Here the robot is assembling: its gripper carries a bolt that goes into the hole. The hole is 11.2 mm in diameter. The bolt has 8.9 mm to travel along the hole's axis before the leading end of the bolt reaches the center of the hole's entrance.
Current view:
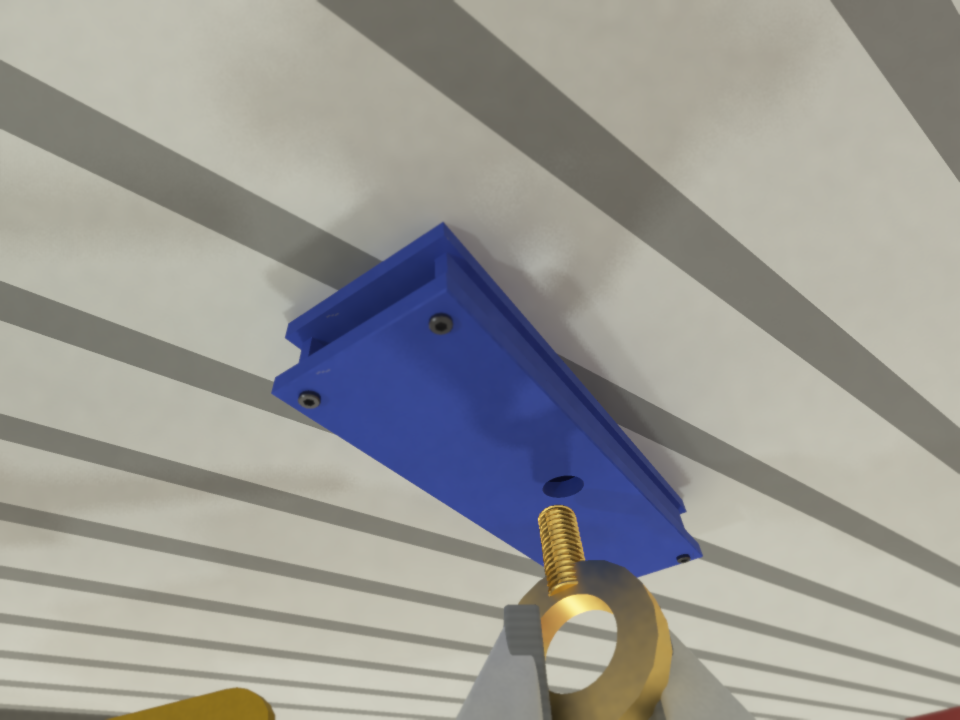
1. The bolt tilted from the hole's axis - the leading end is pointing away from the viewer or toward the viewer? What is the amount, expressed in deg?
19 deg away
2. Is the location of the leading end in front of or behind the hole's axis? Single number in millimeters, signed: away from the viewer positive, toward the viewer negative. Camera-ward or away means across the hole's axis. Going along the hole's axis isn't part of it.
-1
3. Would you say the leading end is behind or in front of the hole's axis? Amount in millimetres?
1 mm in front
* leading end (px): (556, 518)
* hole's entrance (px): (563, 486)
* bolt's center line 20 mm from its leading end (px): (567, 582)
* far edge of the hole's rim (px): (565, 497)
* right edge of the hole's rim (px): (583, 483)
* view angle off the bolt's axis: 44 deg
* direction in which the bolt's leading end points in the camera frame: [0.00, -0.47, 0.88]
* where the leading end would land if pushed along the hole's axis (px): (551, 487)
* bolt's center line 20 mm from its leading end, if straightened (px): (571, 597)
